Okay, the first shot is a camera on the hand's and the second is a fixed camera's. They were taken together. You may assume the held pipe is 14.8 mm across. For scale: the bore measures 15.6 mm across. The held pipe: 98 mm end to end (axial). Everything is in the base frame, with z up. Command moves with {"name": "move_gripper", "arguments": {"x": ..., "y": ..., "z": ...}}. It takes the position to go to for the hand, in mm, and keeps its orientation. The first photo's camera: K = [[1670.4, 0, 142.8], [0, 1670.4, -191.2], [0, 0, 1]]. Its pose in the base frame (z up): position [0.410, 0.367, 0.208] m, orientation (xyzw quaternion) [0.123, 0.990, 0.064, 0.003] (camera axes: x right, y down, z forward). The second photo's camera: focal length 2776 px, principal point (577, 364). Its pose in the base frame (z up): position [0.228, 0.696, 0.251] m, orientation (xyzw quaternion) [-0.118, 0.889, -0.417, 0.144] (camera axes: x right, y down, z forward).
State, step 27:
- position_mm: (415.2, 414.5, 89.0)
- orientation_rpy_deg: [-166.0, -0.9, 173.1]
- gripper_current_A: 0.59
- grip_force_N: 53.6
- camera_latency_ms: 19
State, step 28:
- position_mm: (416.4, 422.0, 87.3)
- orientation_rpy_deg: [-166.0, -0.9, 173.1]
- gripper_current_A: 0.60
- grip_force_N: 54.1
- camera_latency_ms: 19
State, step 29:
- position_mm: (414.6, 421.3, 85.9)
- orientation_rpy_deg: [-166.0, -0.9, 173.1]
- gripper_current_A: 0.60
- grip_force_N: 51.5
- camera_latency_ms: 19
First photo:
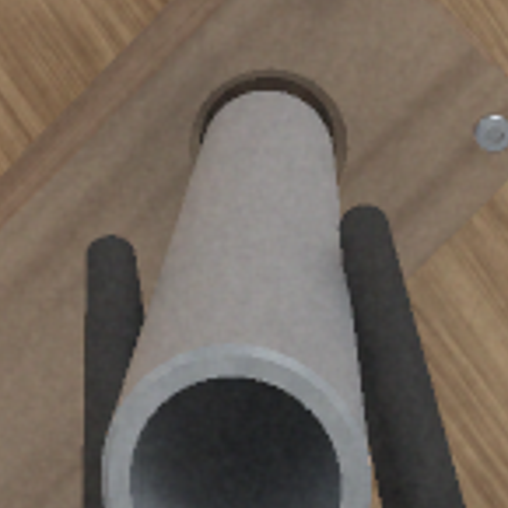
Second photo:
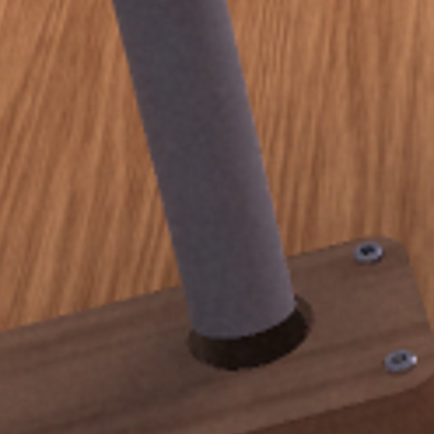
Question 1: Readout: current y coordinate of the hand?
421.3 mm
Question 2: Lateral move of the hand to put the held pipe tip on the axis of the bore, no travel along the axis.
{"name": "move_gripper", "arguments": {"x": 414.2, "y": 421.2, "z": 85.9}}
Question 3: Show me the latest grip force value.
51.5 N
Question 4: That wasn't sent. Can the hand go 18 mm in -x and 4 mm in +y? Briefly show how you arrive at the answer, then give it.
Now at (414.6, 421.3, 85.9)
Move by (-18.0, 4.0, 0.0)
x: 414.6 - 18.0 = 396.6
y: 421.3 + 4.0 = 425.3
z: 85.9 + 0.0 = 85.9
Answer: {"name": "move_gripper", "arguments": {"x": 396.6, "y": 425.3, "z": 85.9}}
